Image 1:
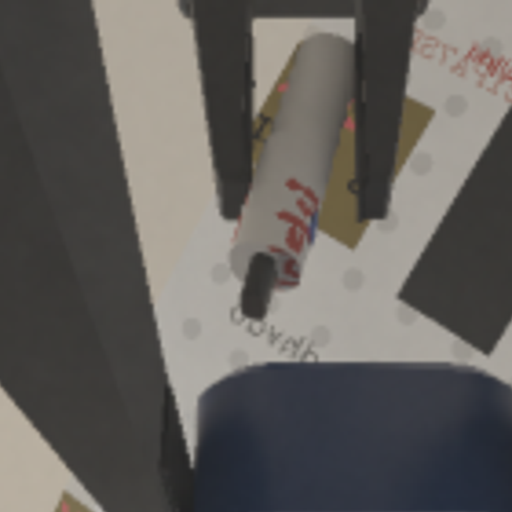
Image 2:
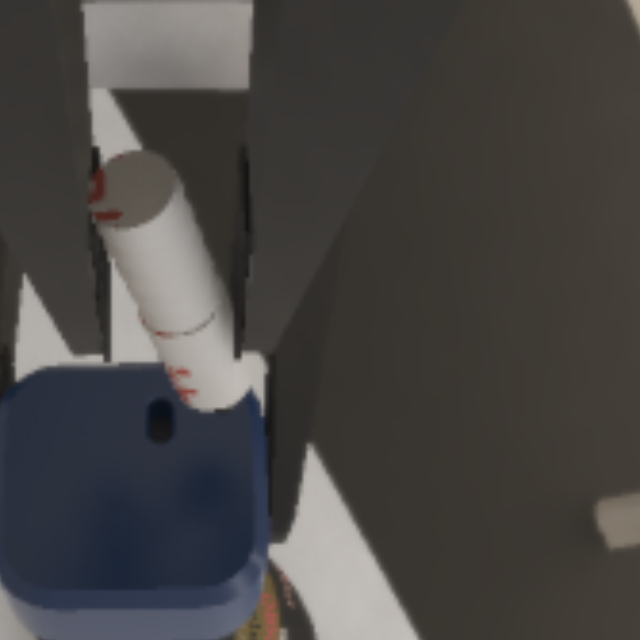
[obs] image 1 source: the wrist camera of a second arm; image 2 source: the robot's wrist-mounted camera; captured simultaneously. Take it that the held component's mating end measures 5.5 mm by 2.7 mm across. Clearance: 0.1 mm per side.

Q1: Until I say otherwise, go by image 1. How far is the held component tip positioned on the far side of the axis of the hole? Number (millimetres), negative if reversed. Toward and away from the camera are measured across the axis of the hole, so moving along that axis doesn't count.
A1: 2.5
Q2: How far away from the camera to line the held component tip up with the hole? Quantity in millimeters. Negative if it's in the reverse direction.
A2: -2.5
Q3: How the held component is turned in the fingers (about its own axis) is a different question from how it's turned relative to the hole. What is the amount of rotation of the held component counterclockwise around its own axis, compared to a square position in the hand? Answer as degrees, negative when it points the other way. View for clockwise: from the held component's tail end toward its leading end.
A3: -1.5
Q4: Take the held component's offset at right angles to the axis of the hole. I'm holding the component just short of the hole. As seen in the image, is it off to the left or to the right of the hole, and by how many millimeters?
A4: To the left, 6.9 mm
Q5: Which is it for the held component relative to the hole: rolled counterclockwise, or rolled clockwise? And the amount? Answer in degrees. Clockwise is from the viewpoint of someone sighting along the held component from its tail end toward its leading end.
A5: 1.5° clockwise
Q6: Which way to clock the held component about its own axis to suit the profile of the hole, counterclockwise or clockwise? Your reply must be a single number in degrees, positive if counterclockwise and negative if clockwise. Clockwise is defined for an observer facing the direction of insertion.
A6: 1.5
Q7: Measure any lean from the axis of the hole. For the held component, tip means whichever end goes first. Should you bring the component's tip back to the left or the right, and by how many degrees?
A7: The right, 13.2°
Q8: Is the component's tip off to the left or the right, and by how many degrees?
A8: The left, 13.2°
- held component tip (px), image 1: (252, 307)
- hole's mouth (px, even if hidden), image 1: (320, 393)
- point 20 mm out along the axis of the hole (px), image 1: (318, 228)
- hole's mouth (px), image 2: (160, 419)
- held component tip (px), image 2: (223, 391)
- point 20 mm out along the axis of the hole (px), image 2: (157, 333)
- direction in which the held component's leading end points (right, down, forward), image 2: [0.21, 0.38, 0.90]
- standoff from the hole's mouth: 11.7 mm
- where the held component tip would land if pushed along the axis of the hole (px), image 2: (220, 437)
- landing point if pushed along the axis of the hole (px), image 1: (251, 405)
